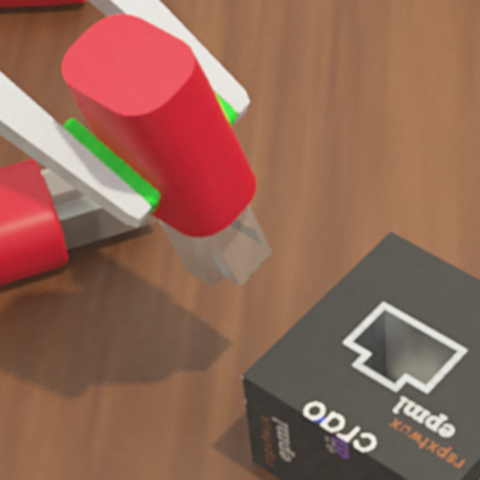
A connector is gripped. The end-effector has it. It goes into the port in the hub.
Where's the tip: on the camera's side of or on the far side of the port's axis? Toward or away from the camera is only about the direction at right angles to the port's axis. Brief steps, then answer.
Tip at (226,251), port at (404,346)
Gap along the axis ≈ 3.3 mm
Pushed straight in, it lands at (228,267)
Its miss has a component of 91.5 px away from the camera
Scale that way ≈ 5.64 px/mm
Offset = 91.5 / 5.64 = 16.2 mm
Final answer: far side
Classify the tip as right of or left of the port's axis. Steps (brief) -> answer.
Tip at (226,251), port at (404,346)
Gap along the axis ≈ 3.3 mm
Pushed straight in, it lands at (228,267)
Its miss has a component of 169.4 px left
Scale that way ≈ 7.43 px/mm
Offset = 169.4 / 7.43 = 22.8 mm
Final answer: left
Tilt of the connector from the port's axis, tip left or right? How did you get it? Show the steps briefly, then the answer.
Tip at (226,251)
30 mm back along its center line: (156,118)
If it were straight, that would be at (206,88)
The difference has a component of 50.4 px left
At about 8.08 px/mm, that's 50.4 / 8.08 = 6.2 mm
Its top leans asin(6.2 / 30) = 12° that way, so its tip points right
Final answer: right
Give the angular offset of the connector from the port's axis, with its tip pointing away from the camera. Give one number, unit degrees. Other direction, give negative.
8
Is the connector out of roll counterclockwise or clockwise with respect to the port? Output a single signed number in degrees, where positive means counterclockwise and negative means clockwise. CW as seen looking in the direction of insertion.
-3
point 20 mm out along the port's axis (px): (402,242)
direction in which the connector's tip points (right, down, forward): [0.26, 0.58, 0.77]
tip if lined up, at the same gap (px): (404,330)
